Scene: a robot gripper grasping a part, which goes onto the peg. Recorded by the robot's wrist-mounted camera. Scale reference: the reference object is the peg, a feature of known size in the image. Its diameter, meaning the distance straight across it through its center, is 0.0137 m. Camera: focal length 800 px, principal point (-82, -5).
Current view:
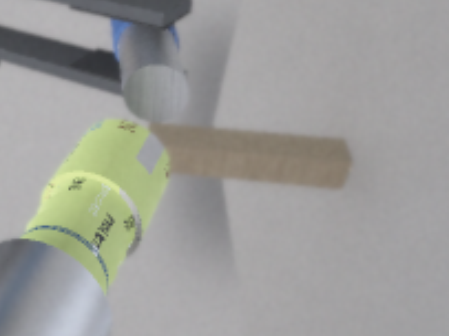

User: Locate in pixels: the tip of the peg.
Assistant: (155, 94)
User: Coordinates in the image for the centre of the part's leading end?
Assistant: (123, 160)
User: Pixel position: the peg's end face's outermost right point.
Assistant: (189, 90)
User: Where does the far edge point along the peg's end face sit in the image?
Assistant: (159, 122)
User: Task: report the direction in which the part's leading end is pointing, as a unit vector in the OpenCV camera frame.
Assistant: [0.49, -0.31, 0.81]
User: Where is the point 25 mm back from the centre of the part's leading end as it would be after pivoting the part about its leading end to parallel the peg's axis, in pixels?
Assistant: (131, 235)
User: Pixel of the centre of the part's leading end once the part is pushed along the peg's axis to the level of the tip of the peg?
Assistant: (120, 126)
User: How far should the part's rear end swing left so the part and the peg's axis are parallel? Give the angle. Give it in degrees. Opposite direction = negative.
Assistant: -18
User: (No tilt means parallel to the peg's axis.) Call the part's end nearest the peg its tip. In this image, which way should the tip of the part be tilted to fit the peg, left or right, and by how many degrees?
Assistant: Left, 18 degrees
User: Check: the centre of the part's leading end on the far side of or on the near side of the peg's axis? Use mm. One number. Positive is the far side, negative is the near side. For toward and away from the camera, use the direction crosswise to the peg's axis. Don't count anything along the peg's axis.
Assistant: +6.8
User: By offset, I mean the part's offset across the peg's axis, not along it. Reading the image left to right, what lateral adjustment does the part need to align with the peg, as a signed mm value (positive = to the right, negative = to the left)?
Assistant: +8.4 mm
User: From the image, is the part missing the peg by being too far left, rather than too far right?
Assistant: Yes
